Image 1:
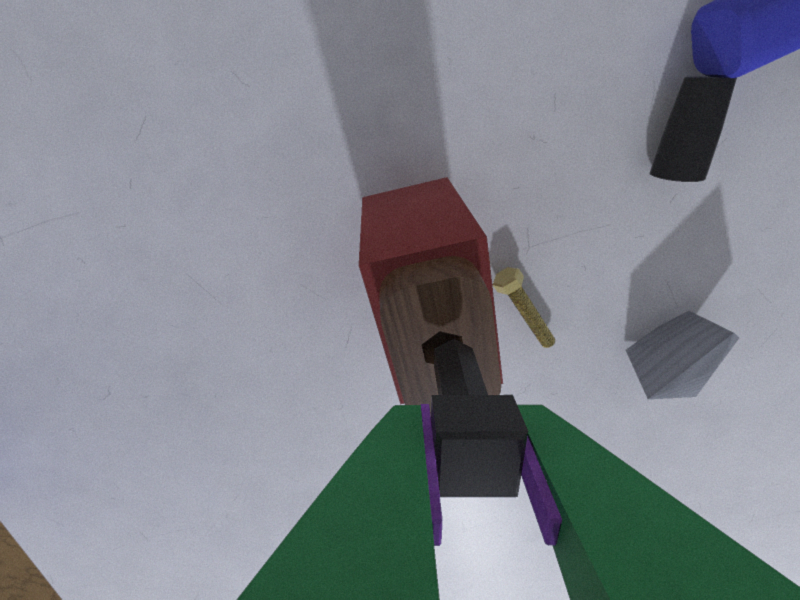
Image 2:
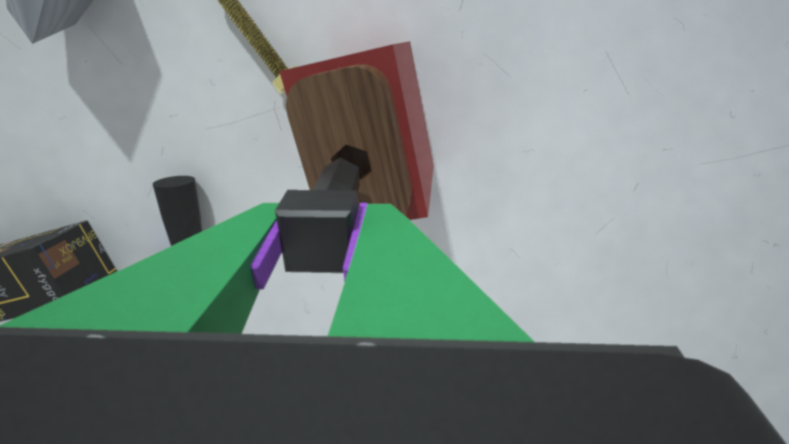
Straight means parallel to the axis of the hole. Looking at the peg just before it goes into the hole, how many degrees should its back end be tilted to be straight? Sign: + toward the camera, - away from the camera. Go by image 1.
-7°
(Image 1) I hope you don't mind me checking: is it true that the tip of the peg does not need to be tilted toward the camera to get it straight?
No
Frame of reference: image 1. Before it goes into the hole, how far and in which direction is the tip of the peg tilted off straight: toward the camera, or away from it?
7° away from the camera
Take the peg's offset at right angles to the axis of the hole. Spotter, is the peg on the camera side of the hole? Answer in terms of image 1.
Yes
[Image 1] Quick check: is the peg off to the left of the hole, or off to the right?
It's off to the right.
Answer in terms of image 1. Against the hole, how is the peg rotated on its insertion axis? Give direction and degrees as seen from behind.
Clockwise 12°
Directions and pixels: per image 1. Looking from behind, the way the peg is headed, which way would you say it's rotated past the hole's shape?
Clockwise.
